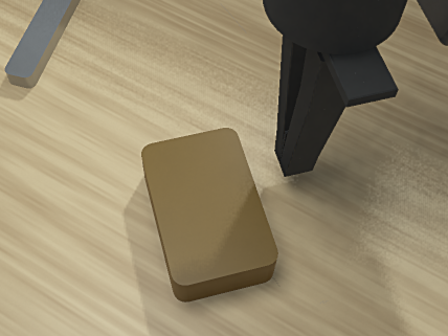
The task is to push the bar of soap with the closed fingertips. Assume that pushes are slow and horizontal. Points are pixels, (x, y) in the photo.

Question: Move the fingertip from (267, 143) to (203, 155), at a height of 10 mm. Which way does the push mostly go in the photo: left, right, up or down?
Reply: left

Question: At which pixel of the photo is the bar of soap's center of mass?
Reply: (206, 211)

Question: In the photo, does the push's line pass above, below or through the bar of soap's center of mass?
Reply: Above it

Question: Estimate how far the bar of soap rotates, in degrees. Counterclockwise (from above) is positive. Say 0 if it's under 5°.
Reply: 24
